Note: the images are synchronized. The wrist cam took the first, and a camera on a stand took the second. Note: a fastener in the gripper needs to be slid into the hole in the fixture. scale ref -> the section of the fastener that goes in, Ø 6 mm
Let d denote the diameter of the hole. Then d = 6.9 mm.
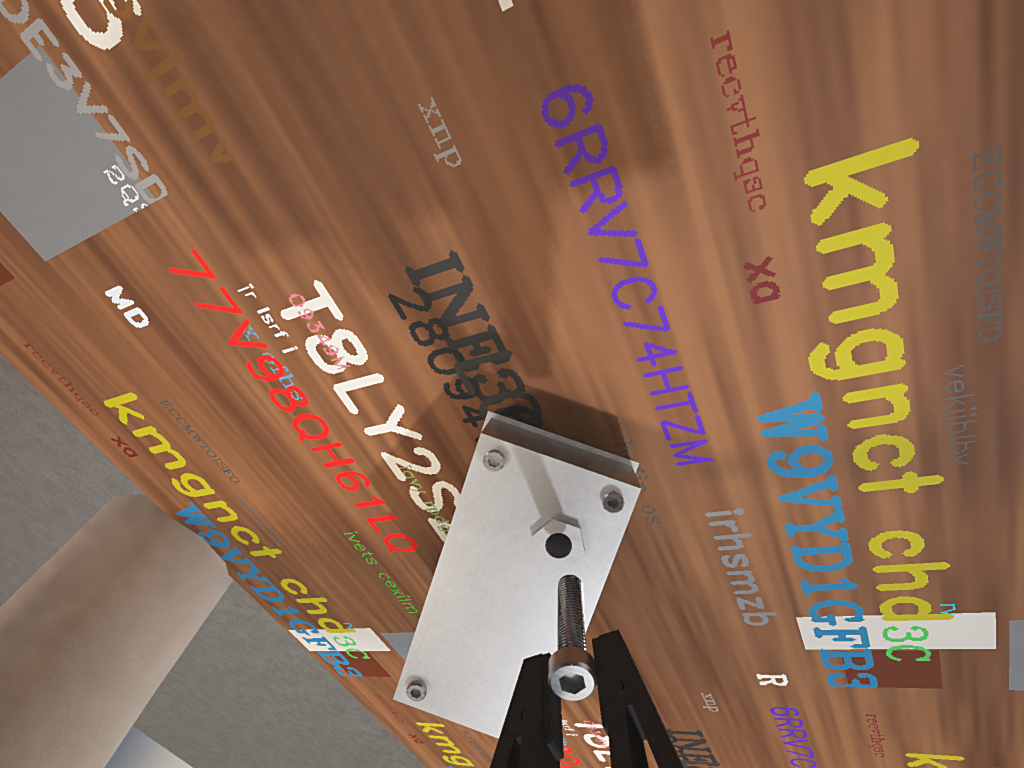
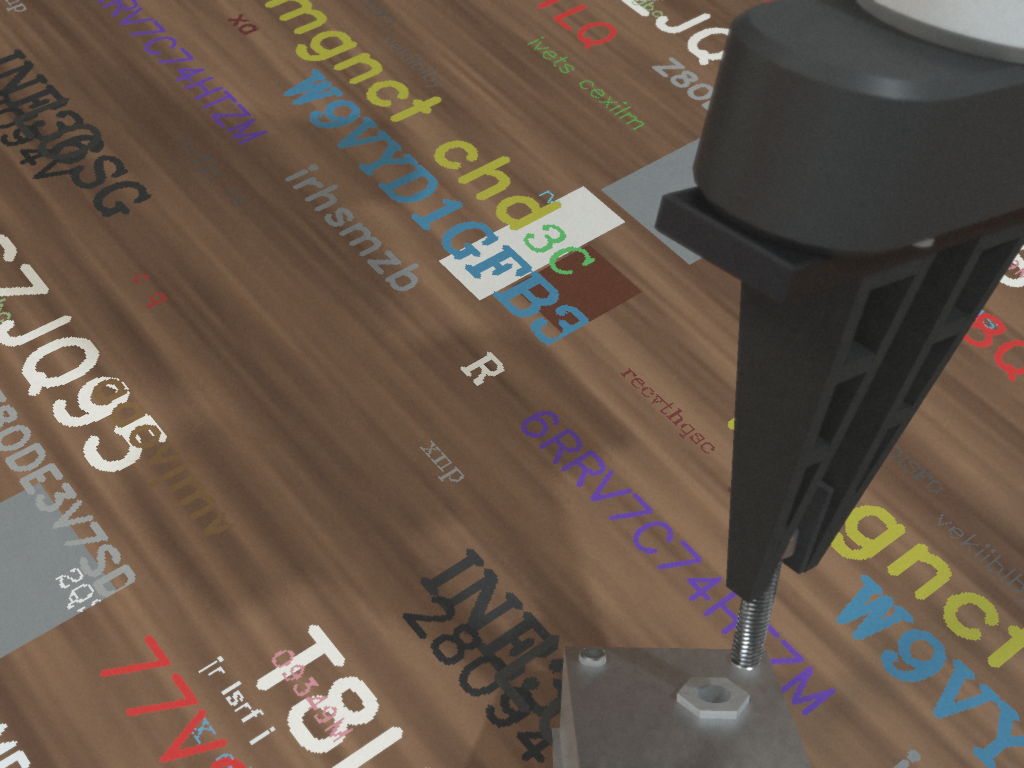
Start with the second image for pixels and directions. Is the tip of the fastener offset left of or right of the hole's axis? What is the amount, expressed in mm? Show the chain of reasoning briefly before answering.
Tip at (744, 661), hole at (713, 693)
Gap along the axis ≈ 9.8 mm
Pushed straight in, it lands at (740, 705)
Its miss has a component of 27.8 px right
Scale that way ≈ 5.2 px/mm
Offset = 27.8 / 5.2 = 5.3 mm
Answer: 5.3 mm right
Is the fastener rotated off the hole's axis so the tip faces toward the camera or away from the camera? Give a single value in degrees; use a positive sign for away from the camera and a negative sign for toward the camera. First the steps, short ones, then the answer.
If it were straight, the fastener would be seen about 61° from end-on
It's seen about 54° from end-on
Its rear end leans 61 - 54 = 7° toward the camera, so its tip points away from the camera
Answer: 7
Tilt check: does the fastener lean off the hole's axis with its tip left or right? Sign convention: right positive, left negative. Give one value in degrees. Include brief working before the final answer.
Tip at (744, 661)
10 mm back along its center line: (753, 618)
If it were straight, that would be at (749, 614)
The difference has a component of 4.6 px right
At about 5.38 px/mm, that's 4.6 / 5.38 = 0.9 mm
Its rear end leans asin(0.9 / 10) = 5° that way, so its tip points left
Answer: -5
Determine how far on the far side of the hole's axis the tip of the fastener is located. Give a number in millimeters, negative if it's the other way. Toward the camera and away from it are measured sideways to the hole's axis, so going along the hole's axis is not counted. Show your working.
The second image: tip at (744, 661), hole at (713, 693)
The first image: tip at (570, 584), hole at (558, 545)
Let g be the gap along the axis, d the offset away from the second image's camera, and s the offset to the right in the second image
s ≈ 5.3 mm
In the second image it looks 6.8 mm out along the axis: 0.86 g + 0.51 d - 0.01 s = 6.8
In the first image it looks 8.8 mm out along the axis: 0.39 g - 0.8 d + 0.45 s = 8.8
Solving: g = 9.9 mm, d = -3.2 mm
Answer: -3.2
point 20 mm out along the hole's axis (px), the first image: (557, 582)
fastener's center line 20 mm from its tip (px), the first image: (571, 642)
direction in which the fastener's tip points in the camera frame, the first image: [0.08, -0.29, 0.95]
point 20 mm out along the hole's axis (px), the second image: (722, 602)
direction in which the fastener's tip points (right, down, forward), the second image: [-0.10, 0.89, 0.45]
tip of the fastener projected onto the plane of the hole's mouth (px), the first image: (570, 566)
